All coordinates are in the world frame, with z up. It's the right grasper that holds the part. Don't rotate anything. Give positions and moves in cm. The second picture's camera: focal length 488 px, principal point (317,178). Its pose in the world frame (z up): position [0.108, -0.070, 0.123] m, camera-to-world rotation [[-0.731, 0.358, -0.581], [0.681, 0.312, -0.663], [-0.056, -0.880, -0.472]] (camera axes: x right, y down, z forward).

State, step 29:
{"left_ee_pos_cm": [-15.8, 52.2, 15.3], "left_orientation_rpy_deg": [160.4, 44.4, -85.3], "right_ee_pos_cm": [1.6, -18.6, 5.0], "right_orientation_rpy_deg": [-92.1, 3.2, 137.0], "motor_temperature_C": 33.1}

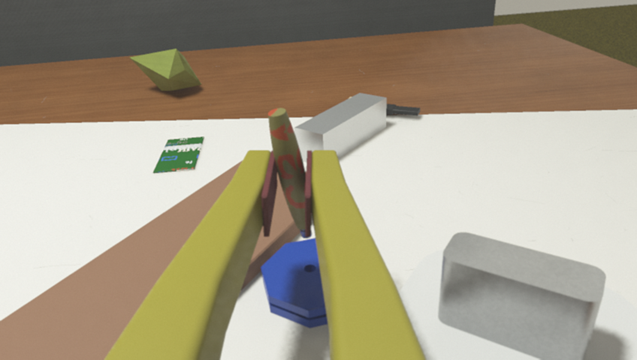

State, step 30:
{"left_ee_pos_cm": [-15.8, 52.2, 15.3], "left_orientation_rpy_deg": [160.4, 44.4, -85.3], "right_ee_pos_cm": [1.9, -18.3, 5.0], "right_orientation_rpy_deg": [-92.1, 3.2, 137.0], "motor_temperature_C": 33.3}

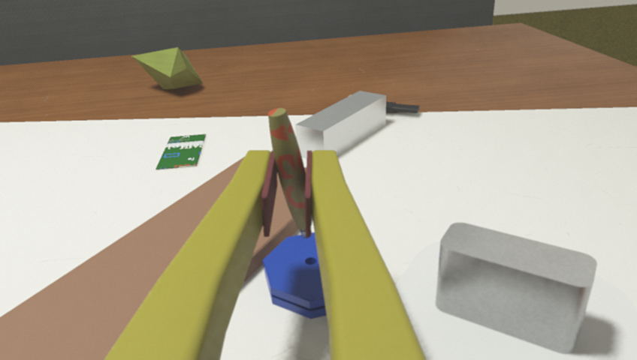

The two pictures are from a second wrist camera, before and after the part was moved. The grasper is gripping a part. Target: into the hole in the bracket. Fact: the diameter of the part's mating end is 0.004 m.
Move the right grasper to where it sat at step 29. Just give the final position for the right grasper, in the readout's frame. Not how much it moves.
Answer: [1.6, -18.6, 5.0]

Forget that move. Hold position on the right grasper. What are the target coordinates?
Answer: [1.9, -18.3, 5.0]
